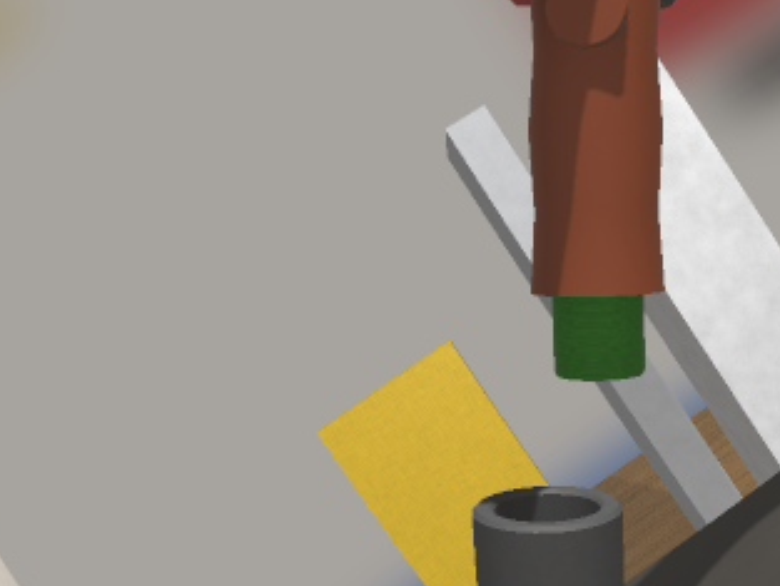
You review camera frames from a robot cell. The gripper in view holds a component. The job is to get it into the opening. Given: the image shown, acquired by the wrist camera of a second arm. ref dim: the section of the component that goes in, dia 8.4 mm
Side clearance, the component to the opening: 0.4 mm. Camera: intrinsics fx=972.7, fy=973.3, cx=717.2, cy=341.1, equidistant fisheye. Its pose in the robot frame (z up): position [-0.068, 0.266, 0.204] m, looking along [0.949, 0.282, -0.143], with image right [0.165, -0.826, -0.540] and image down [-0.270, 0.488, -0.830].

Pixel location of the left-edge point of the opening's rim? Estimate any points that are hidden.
(493, 505)

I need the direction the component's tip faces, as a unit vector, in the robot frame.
[-0.15, 0.51, -0.85]

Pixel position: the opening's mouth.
(547, 504)

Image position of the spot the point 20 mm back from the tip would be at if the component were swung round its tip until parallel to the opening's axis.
(598, 154)

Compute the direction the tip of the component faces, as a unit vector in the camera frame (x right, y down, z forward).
[0.01, 0.99, 0.12]

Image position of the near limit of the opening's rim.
(545, 520)

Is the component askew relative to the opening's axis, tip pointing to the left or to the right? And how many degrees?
1° right

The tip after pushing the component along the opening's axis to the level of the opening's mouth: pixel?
(602, 478)

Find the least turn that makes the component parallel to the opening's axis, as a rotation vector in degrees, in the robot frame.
[1, 0, 0]

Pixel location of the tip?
(600, 374)

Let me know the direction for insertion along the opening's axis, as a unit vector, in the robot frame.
[-0.15, 0.52, -0.84]

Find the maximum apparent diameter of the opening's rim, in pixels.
106

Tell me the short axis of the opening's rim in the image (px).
30

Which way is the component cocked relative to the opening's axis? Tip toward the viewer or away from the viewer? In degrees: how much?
0°

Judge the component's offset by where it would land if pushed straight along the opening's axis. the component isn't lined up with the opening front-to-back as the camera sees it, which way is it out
back, away from the camera

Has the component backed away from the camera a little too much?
Yes

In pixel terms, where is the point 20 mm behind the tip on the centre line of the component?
(595, 154)

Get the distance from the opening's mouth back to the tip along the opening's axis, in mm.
10

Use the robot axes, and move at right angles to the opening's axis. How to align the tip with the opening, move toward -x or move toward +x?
-x

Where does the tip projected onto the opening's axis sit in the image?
(542, 390)

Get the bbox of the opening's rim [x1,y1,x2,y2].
[493, 490, 600, 520]

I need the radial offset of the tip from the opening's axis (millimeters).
10
